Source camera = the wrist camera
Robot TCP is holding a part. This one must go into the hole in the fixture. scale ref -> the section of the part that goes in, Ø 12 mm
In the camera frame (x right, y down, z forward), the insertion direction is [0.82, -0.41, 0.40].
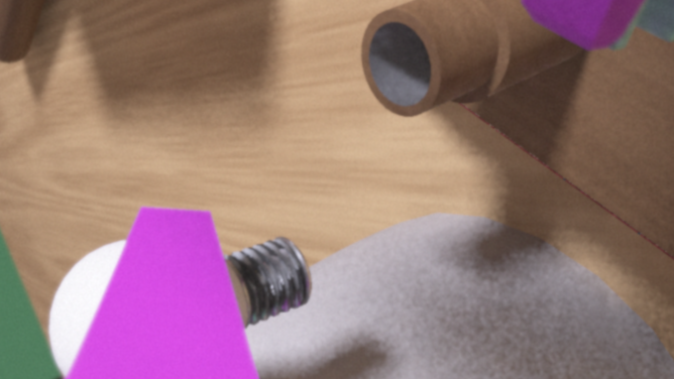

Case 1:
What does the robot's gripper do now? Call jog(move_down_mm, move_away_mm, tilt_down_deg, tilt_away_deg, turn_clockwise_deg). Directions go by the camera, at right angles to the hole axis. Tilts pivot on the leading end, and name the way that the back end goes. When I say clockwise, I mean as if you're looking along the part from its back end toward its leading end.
jog(-22.3, -12.8, 7, -1, 0)
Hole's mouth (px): (398, 64)
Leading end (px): (292, 270)
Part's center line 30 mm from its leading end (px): (119, 333)
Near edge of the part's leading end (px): (309, 266)
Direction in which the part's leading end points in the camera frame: [0.87, -0.30, 0.39]
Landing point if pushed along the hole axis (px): (406, 211)
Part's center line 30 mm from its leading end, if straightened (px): (130, 356)
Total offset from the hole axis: 25.7 mm
